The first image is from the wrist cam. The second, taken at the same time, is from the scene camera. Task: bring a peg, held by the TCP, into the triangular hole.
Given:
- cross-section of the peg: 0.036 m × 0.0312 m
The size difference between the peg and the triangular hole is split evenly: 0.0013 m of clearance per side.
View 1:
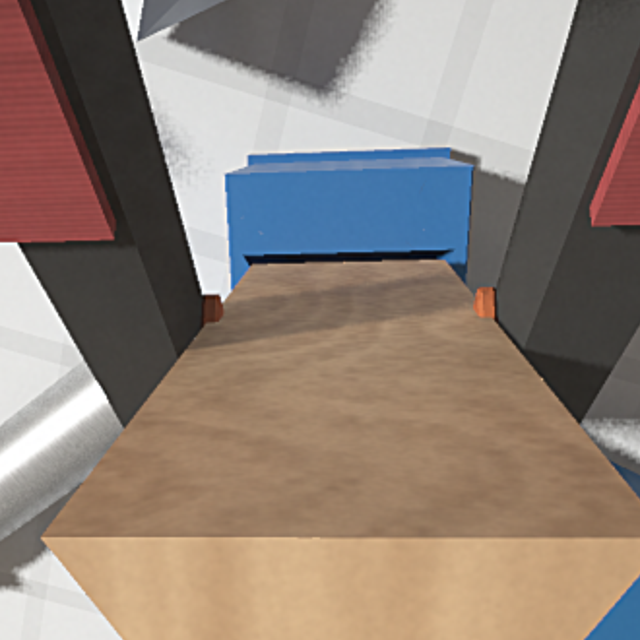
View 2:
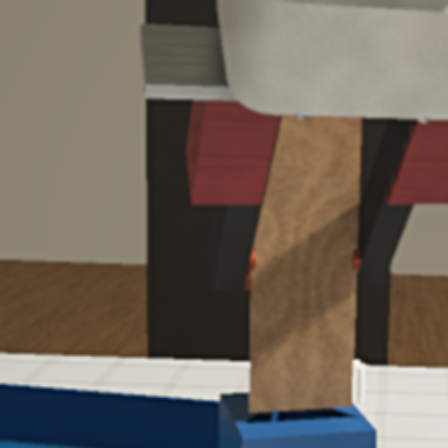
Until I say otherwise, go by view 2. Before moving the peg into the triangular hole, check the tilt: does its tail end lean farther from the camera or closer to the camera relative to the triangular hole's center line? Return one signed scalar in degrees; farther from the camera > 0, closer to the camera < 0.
0

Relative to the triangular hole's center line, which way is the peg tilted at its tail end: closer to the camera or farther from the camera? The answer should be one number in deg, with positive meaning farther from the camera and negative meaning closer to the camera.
0
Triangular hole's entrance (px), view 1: (347, 314)
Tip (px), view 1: (347, 318)
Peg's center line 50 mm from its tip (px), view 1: (347, 388)
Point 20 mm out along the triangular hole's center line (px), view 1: (347, 337)
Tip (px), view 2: (295, 400)
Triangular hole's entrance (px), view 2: (295, 410)
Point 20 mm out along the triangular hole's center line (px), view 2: (296, 355)
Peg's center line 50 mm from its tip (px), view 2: (298, 261)
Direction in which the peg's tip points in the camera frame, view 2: [-0.05, 0.98, 0.20]
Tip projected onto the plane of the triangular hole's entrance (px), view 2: (295, 410)
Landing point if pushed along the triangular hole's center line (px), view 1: (347, 315)
